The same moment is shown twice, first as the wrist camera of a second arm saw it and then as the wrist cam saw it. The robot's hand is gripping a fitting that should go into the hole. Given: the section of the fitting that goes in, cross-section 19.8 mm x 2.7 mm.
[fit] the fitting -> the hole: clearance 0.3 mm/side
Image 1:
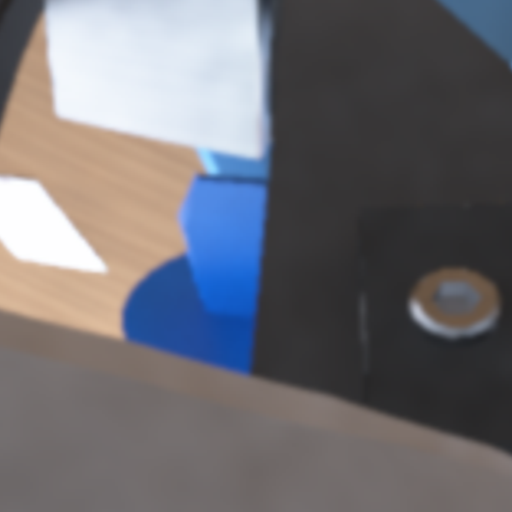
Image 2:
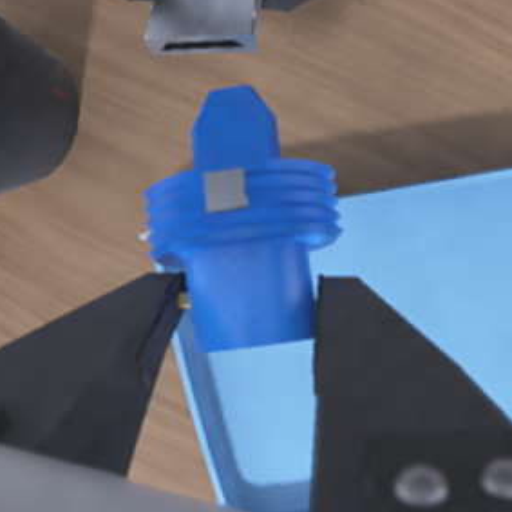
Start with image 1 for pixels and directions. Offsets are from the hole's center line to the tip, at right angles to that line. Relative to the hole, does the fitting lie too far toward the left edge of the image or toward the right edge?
It lies too far toward the right edge.
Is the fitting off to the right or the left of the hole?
It's off to the right.
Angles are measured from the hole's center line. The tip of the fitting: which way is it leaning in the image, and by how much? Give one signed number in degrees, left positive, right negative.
8°
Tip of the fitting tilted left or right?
Left
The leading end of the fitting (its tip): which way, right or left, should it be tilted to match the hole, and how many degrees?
Right, 8°
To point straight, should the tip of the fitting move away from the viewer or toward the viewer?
toward
